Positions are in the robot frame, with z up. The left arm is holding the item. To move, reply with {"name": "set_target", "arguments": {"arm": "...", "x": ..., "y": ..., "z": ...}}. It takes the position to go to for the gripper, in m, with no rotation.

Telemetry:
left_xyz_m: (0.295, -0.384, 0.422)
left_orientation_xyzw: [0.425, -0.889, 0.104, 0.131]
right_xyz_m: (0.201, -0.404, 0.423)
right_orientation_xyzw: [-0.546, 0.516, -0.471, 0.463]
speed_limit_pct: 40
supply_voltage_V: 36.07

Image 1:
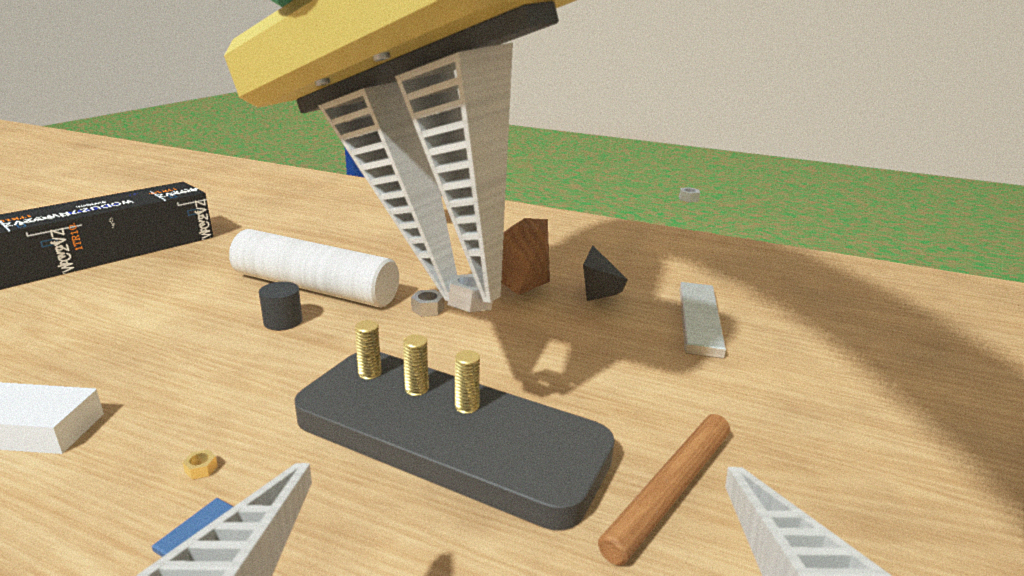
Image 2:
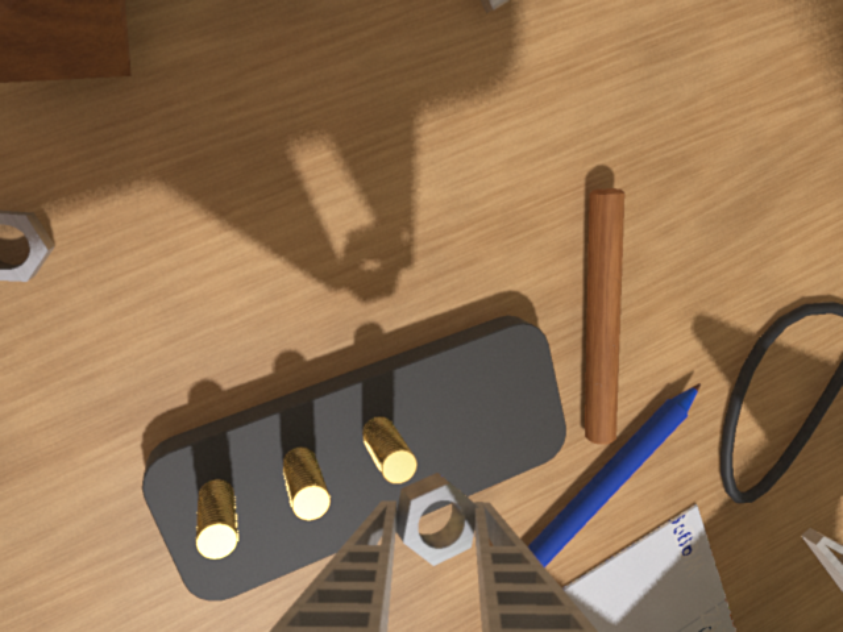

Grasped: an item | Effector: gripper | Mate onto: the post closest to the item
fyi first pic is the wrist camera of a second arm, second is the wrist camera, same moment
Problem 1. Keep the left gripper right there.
{"name": "set_target", "arguments": {"arm": "left", "x": 0.295, "y": -0.384, "z": 0.422}}

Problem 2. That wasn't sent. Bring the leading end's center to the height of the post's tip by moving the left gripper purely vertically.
{"name": "set_target", "arguments": {"arm": "left", "x": 0.295, "y": -0.384, "z": 0.399}}
